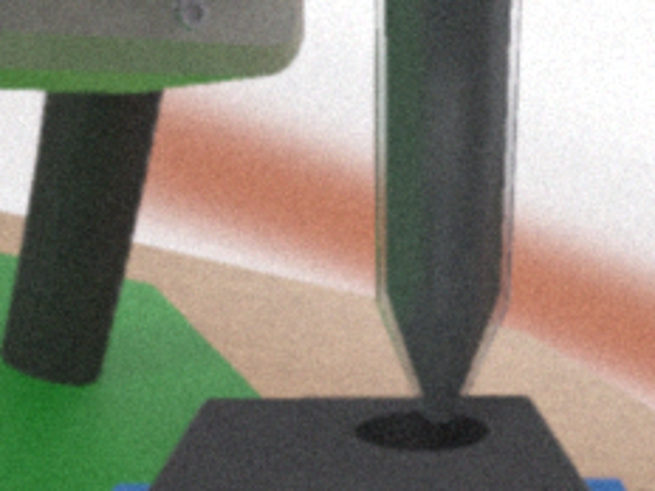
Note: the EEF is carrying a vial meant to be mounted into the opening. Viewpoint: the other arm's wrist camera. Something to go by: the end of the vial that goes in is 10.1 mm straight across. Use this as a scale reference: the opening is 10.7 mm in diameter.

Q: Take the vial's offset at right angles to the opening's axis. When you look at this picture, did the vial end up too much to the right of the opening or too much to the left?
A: right
